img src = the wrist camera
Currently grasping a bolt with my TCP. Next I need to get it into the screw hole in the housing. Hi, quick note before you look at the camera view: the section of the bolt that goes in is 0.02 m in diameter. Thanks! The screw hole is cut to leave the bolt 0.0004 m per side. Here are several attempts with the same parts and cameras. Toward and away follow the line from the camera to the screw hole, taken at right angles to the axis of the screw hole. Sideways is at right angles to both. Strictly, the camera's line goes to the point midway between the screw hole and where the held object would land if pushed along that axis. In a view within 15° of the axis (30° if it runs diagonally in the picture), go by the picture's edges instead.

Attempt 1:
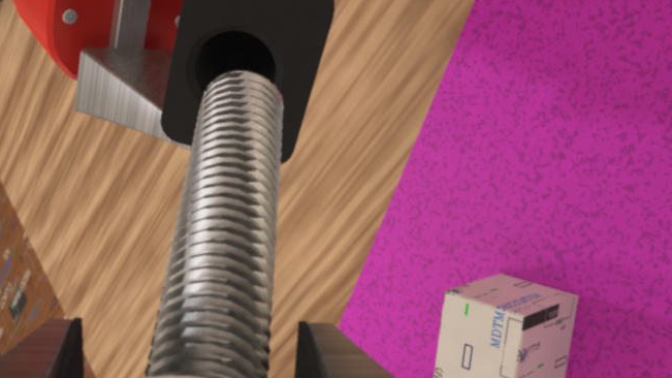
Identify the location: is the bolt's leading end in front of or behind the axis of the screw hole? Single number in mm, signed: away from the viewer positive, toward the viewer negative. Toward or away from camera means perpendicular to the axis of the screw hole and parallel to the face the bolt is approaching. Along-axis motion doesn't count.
3

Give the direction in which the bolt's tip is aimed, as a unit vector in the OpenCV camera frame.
[0.09, -0.64, 0.77]

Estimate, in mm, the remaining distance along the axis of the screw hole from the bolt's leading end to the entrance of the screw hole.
11 mm

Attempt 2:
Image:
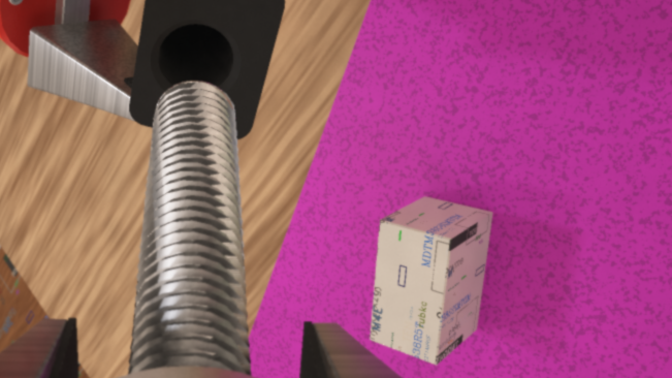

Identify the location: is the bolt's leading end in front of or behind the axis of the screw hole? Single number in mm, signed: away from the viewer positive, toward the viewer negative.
0

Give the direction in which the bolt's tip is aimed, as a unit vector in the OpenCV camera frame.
[-0.01, -0.60, 0.80]

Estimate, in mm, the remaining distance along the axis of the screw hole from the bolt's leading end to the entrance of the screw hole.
28 mm

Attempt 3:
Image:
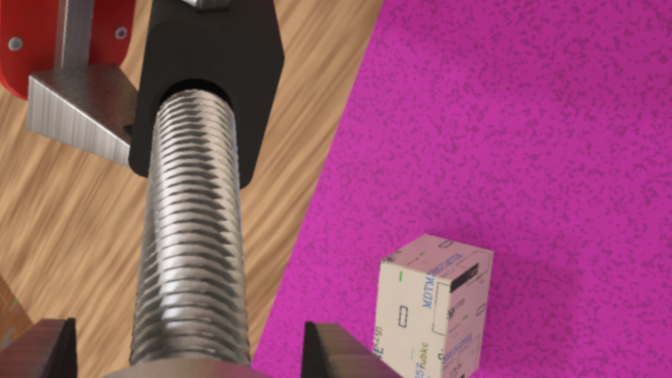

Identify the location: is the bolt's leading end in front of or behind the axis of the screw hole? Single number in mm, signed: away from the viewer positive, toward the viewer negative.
-8

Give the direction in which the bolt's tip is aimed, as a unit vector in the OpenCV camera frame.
[-0.02, -0.58, 0.82]

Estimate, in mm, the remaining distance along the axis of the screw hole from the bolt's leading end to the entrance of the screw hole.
19 mm

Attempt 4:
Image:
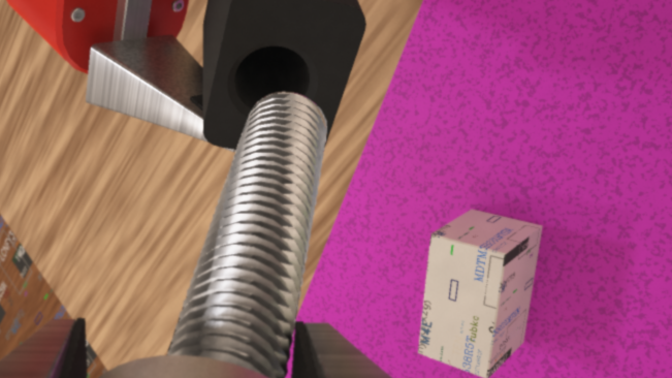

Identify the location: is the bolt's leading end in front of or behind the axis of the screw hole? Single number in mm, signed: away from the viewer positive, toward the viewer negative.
-2

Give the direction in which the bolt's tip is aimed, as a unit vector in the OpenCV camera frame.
[0.20, -0.57, 0.80]

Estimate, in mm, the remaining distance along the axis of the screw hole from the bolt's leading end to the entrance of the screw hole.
25 mm

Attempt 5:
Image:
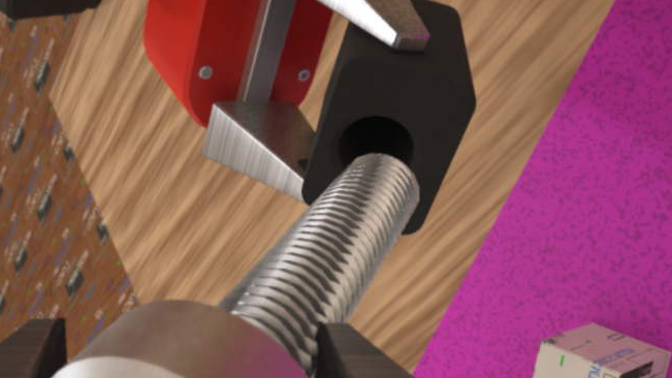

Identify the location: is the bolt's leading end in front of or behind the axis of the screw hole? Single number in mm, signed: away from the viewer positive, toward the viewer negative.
-2

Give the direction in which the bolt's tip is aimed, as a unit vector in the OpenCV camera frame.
[0.44, -0.36, 0.82]

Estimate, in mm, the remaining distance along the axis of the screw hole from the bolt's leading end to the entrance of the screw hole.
23 mm

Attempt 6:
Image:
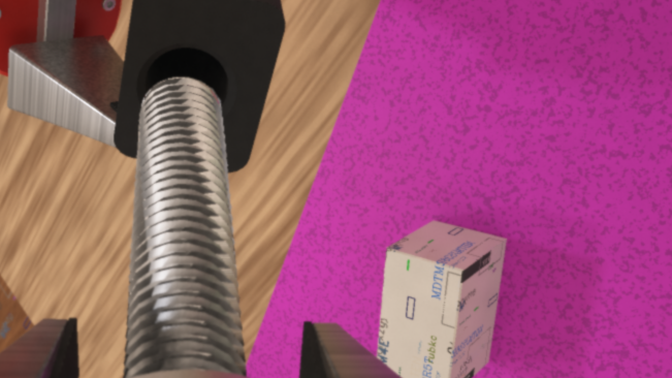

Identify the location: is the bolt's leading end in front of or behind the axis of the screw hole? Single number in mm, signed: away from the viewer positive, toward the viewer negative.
2

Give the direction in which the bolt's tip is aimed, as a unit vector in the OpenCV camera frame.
[-0.05, -0.62, 0.79]

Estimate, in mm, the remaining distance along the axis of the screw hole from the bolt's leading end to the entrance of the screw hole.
6 mm

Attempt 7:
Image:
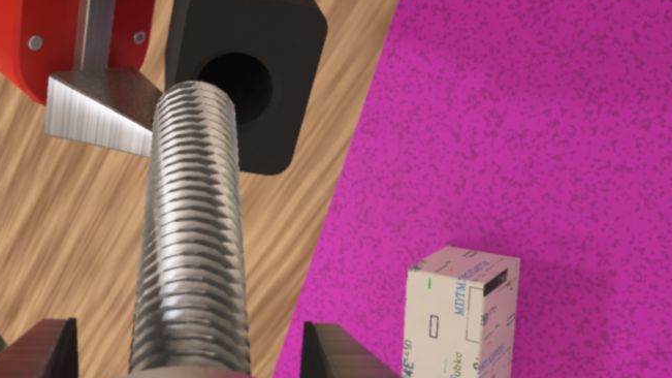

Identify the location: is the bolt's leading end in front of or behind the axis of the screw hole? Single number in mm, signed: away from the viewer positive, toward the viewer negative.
-2

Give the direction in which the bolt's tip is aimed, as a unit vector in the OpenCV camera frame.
[-0.01, -0.60, 0.80]

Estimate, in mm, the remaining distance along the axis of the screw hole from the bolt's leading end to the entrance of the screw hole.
16 mm

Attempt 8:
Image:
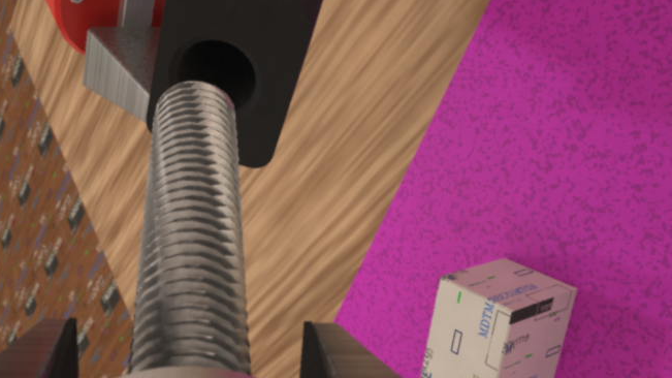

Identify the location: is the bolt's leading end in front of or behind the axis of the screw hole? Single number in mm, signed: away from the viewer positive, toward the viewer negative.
3

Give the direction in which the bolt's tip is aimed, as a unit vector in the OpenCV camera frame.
[-0.01, -0.60, 0.80]

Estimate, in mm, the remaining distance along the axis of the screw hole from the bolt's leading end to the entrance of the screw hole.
14 mm
